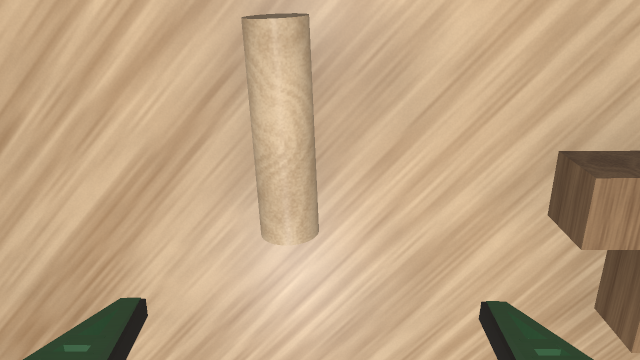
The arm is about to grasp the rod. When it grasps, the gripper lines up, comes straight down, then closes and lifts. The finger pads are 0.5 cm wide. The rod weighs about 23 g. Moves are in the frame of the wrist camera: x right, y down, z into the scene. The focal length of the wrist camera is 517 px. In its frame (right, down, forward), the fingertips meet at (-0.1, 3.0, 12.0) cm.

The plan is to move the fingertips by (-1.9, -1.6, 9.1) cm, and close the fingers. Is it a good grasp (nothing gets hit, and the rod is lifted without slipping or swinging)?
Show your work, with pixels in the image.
Open fingertips: (174, 212) and (364, 214)
Their height above the table: 1.3 cm
Way in: clear.
The fingers overlap it by 1.1 cm from their tips.
Width at the pads: 2.3 cm
Once gripped, the pads press on it about 10° from head-on.
Weight: about 23 g
Center of mass: (283, 132), 3.4 cm horizontally from the middle of where it's gripped
The pads can hold that.
Answer: Yes.
